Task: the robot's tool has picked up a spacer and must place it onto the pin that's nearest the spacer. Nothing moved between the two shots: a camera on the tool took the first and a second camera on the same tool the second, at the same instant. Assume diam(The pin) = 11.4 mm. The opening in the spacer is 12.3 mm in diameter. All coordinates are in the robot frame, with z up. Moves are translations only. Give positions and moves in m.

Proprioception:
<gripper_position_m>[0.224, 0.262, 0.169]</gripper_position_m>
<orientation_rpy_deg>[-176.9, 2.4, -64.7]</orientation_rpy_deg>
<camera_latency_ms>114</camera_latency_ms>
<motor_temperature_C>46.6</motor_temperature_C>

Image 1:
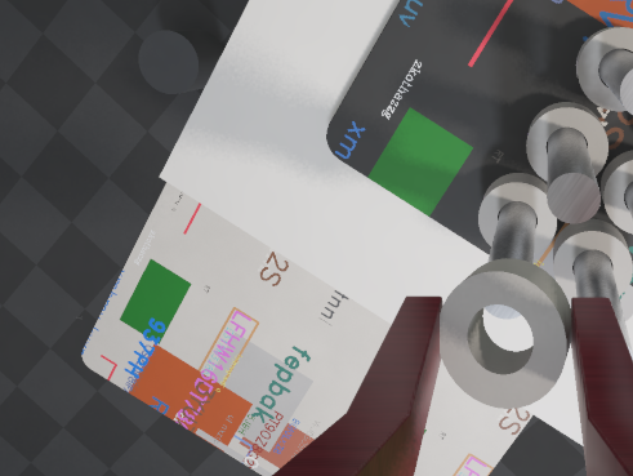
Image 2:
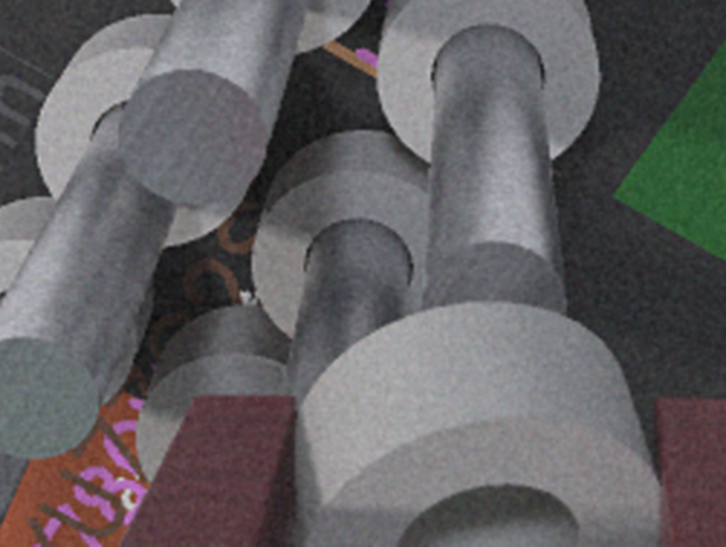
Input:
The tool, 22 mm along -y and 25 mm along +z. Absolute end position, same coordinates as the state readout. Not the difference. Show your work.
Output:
Now at [0.224, 0.262, 0.169]
Move by [0.000, -0.022, 0.025]
x: 0.224 + 0.000 = 0.224
y: 0.262 - 0.022 = 0.240
z: 0.169 + 0.025 = 0.194
So: [0.224, 0.240, 0.194]
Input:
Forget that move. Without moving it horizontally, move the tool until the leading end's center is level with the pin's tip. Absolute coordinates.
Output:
[0.224, 0.262, 0.157]
